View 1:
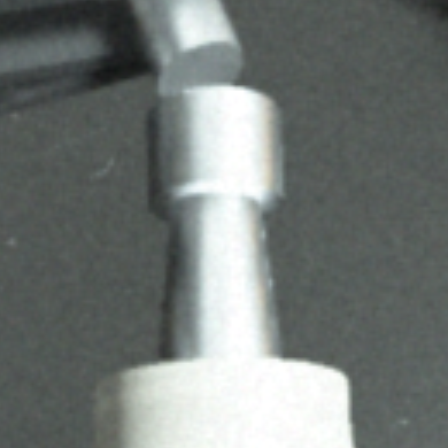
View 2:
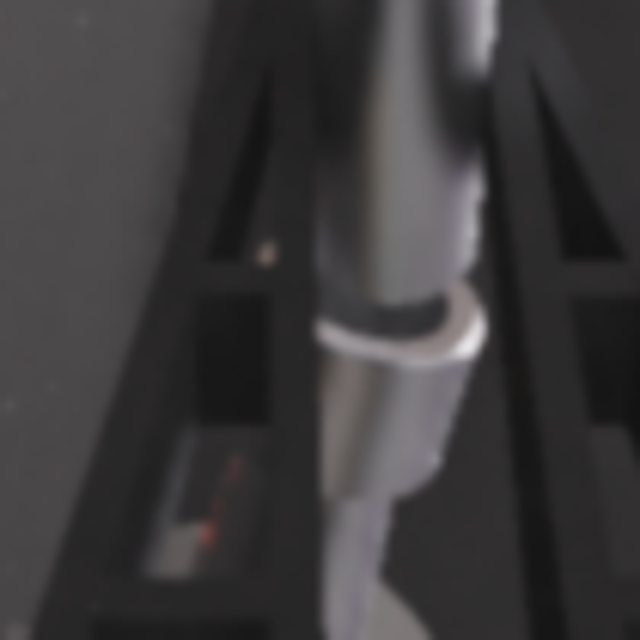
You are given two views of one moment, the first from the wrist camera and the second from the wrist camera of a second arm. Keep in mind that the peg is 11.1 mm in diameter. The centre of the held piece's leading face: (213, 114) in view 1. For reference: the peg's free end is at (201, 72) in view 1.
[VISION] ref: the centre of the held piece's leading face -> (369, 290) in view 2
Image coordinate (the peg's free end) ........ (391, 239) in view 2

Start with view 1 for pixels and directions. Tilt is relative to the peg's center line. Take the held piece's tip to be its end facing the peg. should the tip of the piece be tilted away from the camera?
yes
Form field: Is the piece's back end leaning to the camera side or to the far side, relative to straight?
The back end leans 7.6° to the far side.
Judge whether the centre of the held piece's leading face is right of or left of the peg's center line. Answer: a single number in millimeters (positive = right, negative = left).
-0.6
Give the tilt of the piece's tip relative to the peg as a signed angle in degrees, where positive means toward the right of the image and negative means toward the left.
+20.1°
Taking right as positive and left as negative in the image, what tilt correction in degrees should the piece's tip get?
-20.1°
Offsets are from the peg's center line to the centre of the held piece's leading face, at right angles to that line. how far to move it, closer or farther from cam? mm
closer, 1.3 mm
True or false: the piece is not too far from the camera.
False
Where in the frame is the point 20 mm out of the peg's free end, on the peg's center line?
(257, 206)
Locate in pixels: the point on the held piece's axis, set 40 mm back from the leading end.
(221, 437)
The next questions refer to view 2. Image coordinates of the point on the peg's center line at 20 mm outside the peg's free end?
(384, 416)
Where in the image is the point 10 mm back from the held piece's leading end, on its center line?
(334, 404)
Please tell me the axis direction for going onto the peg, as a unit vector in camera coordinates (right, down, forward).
[0.00, -0.75, -0.66]
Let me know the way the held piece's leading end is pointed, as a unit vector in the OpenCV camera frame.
[0.23, -0.89, -0.40]
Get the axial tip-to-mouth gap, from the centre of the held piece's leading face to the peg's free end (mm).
5.3 mm
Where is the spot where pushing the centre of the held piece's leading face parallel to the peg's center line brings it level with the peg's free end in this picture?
(370, 240)
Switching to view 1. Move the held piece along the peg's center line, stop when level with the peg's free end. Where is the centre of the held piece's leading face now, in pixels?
(199, 80)
